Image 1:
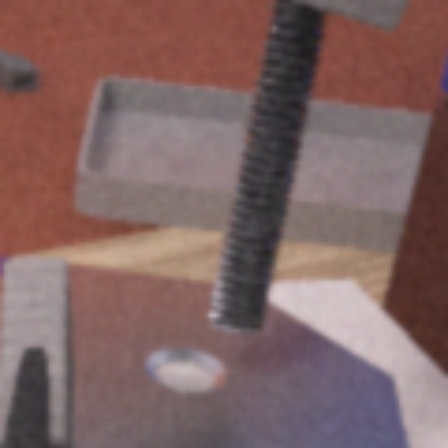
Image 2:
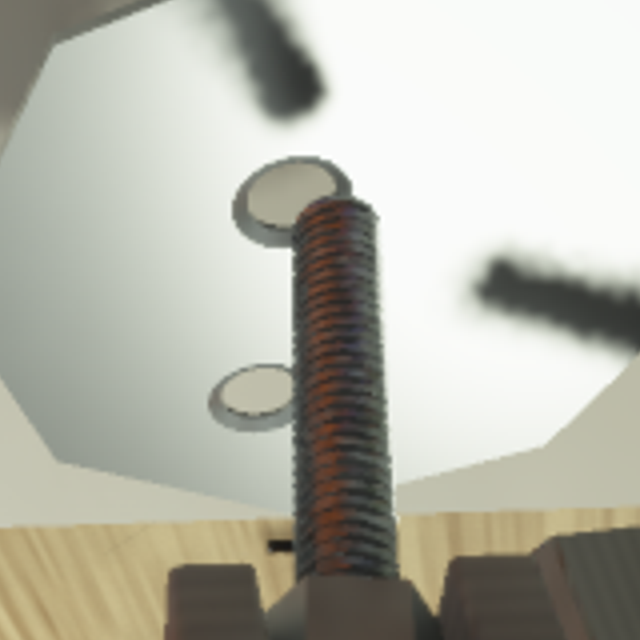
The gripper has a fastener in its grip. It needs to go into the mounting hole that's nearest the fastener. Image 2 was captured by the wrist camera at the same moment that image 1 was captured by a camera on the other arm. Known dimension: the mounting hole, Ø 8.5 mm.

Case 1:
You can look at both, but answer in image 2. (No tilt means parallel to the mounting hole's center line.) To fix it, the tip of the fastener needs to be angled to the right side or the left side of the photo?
It needs to be angled to the left side.
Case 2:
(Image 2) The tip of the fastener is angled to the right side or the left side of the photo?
It is angled to the right side.
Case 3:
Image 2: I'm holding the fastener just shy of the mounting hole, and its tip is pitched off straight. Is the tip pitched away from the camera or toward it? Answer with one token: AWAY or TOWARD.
AWAY
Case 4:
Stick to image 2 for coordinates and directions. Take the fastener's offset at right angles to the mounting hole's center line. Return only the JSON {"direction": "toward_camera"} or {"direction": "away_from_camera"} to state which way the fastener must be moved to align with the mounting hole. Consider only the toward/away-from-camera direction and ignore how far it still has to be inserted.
{"direction": "away_from_camera"}
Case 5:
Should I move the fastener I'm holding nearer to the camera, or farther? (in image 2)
I should move it farther.
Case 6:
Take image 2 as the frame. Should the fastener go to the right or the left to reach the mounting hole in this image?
The left
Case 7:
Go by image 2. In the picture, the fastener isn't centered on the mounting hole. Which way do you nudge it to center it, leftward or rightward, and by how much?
Leftward, 3.6 mm
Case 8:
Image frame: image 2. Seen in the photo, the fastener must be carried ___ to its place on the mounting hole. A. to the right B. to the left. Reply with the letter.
B
